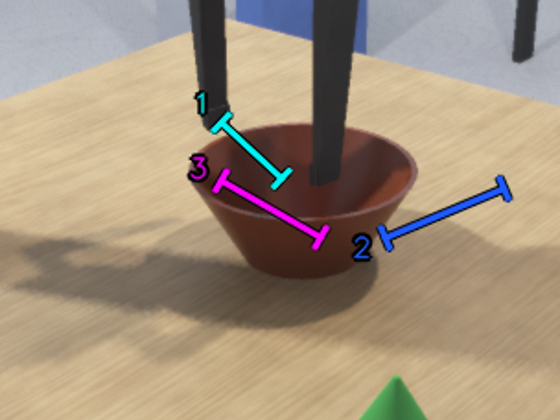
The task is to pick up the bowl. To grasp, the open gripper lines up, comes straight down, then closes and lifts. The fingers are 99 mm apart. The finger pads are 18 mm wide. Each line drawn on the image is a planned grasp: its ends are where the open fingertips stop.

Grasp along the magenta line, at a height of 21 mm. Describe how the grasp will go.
It swings in the fingers, since they grip too far from its center of mass.
